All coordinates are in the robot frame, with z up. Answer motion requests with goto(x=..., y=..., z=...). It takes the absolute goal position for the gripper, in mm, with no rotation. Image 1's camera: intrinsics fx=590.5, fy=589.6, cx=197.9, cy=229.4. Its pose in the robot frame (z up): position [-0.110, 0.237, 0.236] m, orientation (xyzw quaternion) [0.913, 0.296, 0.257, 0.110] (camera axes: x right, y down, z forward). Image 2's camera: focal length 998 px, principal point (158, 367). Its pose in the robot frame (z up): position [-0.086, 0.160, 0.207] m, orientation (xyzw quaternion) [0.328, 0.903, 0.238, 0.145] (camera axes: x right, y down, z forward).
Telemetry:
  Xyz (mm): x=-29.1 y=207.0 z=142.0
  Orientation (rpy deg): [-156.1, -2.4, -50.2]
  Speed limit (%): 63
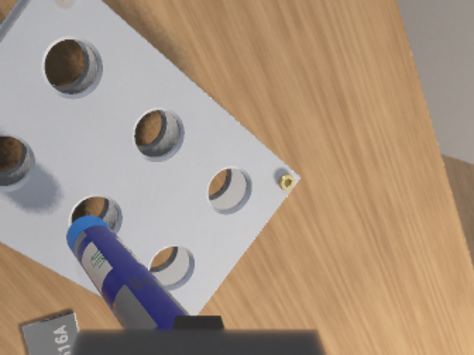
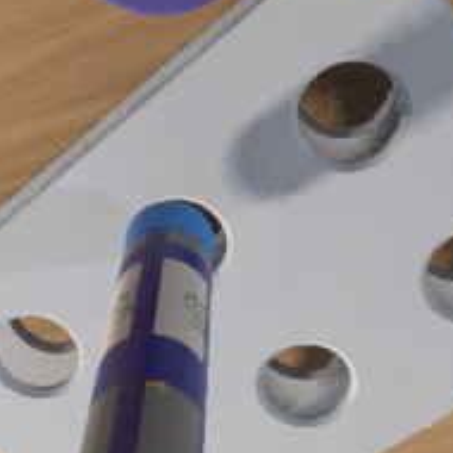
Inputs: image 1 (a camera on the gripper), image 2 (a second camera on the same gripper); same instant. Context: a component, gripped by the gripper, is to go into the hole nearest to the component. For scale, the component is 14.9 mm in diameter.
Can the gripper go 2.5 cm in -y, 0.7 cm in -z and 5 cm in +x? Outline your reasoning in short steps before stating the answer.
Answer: Now at x=-29.1 y=207.0 z=142.0
Move by x=50.0 y=-25.0 z=-7.0
x: -29.1 + 50.0 = 20.9
y: 207.0 - 25.0 = 182.0
z: 142.0 - 7.0 = 135.0
=> goto(x=20.9, y=182.0, z=135.0)
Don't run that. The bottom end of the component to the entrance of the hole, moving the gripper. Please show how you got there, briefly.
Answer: Now at x=-29.1 y=207.0 z=142.0
Move by x=3.1 y=4.5 z=-8.6
x: -29.1 + 3.1 = -26.0
y: 207.0 + 4.5 = 211.5
z: 142.0 - 8.6 = 133.4
=> goto(x=-26.0, y=211.5, z=133.4)
